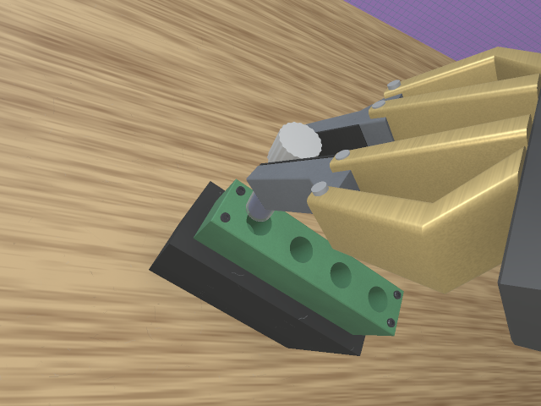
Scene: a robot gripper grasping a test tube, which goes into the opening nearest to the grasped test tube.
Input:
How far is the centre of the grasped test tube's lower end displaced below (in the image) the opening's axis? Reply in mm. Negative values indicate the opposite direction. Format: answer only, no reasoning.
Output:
-3.3
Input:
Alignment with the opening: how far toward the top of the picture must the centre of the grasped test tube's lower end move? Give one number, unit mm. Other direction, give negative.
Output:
-3.3
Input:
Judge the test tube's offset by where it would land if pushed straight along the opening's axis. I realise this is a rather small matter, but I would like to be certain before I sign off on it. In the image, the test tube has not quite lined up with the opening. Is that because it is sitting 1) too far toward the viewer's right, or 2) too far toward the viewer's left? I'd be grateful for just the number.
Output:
2
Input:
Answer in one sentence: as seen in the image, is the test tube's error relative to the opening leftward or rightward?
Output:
Its error is leftward.
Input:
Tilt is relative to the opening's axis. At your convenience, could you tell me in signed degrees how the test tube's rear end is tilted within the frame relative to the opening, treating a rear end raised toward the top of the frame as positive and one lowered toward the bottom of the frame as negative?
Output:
+9°
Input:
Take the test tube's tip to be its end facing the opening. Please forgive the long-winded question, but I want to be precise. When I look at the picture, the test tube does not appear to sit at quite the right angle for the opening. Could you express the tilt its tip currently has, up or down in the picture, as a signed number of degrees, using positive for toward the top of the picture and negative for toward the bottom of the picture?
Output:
-9°
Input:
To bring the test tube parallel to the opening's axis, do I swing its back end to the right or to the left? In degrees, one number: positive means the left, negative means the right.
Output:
-7
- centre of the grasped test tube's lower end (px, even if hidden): (258, 210)
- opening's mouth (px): (259, 222)
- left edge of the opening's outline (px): (246, 220)
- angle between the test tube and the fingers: 37°
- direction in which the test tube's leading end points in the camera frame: [-0.31, 0.48, 0.82]
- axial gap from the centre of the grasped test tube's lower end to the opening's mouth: 9.1 mm
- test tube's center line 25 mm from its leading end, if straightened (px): (280, 193)
